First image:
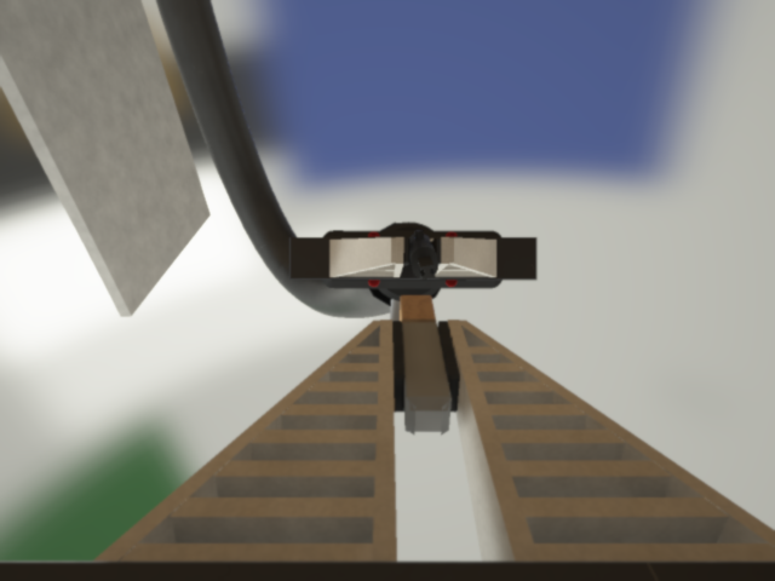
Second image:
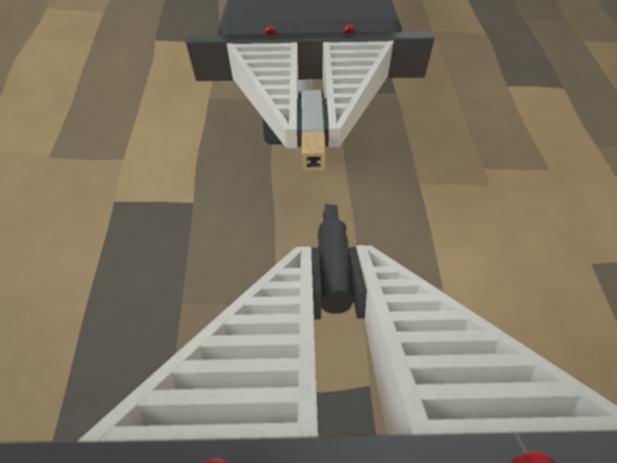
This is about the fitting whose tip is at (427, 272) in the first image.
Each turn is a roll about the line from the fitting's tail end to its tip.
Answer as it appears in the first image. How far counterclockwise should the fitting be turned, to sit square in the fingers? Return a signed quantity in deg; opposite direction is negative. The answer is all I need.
-9
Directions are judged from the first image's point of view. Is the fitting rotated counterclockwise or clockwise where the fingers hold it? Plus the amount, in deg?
9° counterclockwise
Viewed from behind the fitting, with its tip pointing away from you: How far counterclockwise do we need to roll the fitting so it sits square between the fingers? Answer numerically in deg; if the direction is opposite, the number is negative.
9
